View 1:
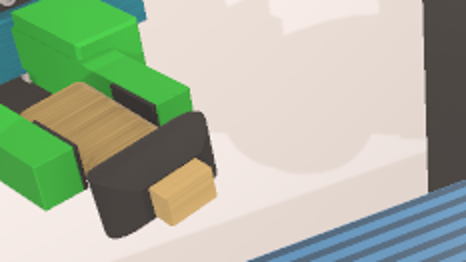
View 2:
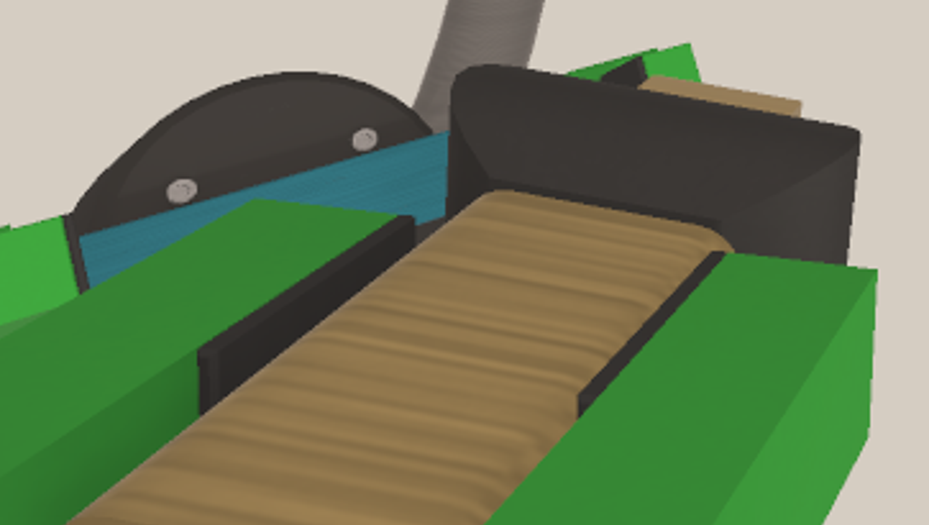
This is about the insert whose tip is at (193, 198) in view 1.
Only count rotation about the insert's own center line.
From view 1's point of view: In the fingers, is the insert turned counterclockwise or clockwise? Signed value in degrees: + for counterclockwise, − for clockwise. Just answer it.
4

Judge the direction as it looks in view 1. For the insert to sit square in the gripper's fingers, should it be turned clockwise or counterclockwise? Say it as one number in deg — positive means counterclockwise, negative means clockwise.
-4

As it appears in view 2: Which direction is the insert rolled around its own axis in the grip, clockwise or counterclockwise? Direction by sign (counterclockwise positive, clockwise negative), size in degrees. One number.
-4
